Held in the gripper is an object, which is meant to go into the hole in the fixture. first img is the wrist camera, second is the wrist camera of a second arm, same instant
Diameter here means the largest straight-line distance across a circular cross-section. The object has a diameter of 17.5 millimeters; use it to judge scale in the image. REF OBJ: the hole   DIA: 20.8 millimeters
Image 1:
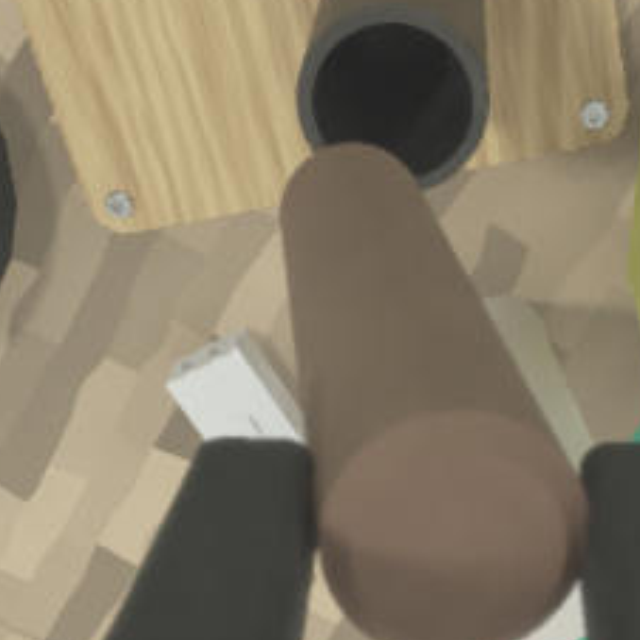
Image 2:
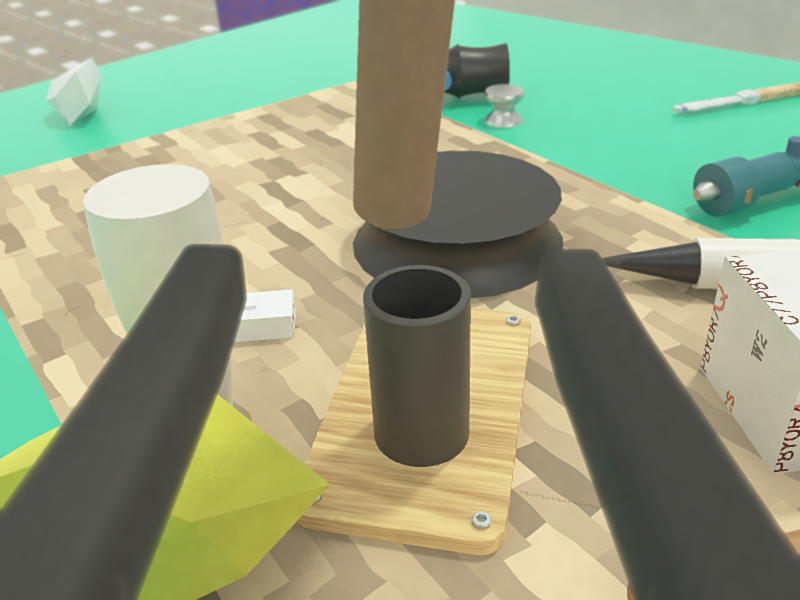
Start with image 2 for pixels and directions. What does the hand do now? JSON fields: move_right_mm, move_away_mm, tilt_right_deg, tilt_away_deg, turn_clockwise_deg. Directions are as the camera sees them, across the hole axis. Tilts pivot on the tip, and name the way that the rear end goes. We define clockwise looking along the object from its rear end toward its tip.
{"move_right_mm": 5.0, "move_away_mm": -7.3, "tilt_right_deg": -6, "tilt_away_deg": 11, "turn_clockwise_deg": 0}
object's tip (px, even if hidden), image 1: [351, 212]
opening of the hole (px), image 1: [392, 104]
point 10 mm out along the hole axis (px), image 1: [389, 130]
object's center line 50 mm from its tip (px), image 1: [388, 330]
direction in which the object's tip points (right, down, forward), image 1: [-0.13, -0.40, 0.91]
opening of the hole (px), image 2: [416, 292]
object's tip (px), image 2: [391, 210]
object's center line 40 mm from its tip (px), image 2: [403, 45]
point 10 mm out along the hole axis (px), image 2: [415, 255]
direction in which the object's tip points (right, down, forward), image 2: [-0.06, 0.72, 0.70]
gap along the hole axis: 1.77 cm
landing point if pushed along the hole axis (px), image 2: [394, 276]
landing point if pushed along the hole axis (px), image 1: [359, 160]
